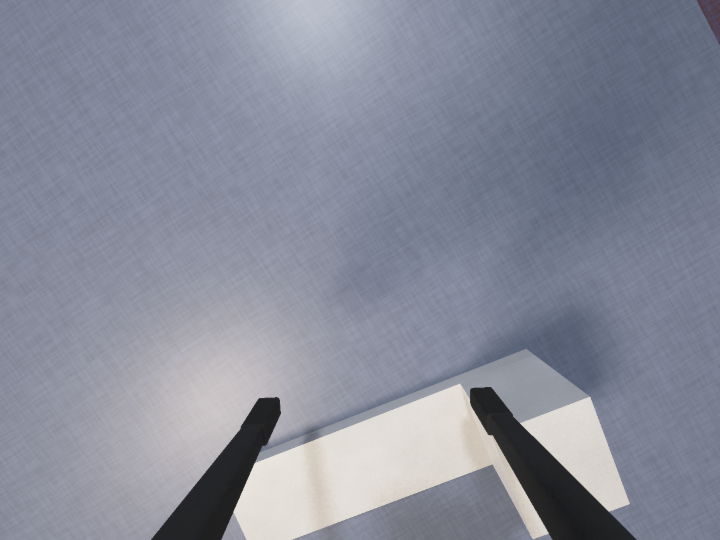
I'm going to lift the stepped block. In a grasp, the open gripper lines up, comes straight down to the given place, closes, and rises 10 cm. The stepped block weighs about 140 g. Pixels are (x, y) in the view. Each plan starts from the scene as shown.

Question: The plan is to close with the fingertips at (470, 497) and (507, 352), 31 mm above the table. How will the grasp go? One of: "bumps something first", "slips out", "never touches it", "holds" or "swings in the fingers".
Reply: slips out

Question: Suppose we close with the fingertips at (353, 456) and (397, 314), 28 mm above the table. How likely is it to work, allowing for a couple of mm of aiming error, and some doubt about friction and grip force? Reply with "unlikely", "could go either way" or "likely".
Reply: unlikely
